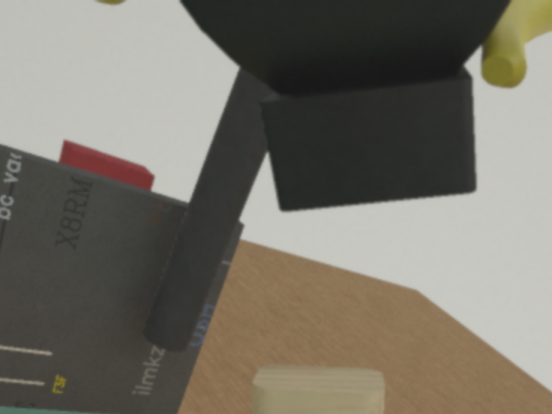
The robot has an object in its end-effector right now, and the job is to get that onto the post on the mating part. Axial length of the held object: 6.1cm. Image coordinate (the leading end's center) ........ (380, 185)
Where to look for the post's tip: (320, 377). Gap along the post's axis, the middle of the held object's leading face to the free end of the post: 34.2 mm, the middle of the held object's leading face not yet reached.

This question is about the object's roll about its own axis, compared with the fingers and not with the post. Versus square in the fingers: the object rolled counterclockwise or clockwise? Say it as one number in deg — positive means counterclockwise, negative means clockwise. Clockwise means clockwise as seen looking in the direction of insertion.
+2

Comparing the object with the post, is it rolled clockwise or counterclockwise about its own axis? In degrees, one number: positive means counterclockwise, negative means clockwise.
-5

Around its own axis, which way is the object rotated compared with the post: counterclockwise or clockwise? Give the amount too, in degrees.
clockwise, 5°

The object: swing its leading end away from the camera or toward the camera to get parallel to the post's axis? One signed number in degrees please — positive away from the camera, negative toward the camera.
-11

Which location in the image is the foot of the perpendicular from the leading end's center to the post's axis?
(325, 181)

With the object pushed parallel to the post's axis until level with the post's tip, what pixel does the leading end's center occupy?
(370, 375)

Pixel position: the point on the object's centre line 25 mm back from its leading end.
(361, 18)

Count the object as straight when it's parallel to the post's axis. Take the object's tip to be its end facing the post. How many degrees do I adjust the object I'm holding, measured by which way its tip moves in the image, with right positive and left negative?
-10°

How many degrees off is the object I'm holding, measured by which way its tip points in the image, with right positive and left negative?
10°

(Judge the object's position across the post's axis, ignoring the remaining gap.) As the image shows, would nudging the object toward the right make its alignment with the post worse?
Yes

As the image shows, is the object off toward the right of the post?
Yes

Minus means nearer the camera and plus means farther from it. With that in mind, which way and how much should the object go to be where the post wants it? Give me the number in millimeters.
-3.3 mm

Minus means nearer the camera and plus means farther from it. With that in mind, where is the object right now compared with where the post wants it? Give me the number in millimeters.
+3.3 mm

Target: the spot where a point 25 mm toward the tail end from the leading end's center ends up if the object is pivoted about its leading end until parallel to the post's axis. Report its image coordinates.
(389, 21)
